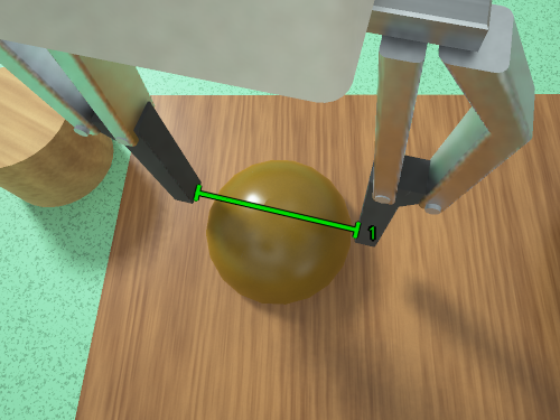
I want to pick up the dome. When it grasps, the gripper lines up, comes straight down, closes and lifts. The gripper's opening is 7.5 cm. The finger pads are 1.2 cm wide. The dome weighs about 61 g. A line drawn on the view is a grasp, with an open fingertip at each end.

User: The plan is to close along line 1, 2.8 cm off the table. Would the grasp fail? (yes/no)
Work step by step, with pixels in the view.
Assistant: Open fingertips: (197, 192) and (356, 230)
Way in: clear.
The fingers overlap it by 0.9 cm from their tips.
They meet a corner or a slope.
That's too steep for friction to hold.
Answer: yes
